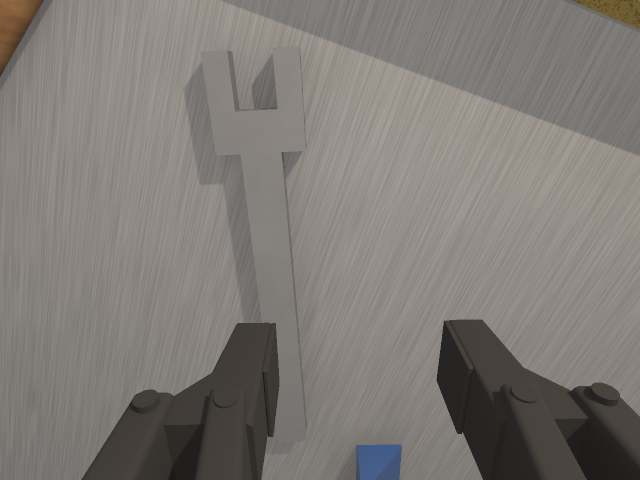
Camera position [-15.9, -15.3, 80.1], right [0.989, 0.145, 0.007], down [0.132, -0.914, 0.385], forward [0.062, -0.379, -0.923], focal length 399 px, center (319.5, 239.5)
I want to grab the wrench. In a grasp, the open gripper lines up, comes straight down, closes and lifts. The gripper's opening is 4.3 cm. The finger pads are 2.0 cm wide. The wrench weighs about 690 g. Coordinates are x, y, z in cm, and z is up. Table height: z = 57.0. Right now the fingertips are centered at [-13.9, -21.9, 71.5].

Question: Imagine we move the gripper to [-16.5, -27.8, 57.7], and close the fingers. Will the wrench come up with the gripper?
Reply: Yes

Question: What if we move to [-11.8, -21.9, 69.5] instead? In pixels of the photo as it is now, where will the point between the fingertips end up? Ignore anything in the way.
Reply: [415, 318]

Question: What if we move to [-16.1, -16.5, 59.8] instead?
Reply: [310, 100]

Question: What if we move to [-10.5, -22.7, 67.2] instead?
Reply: [432, 308]

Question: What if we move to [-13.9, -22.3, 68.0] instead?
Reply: [347, 296]

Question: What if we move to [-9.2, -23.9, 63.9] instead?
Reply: [433, 294]

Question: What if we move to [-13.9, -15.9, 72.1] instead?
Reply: [417, 126]
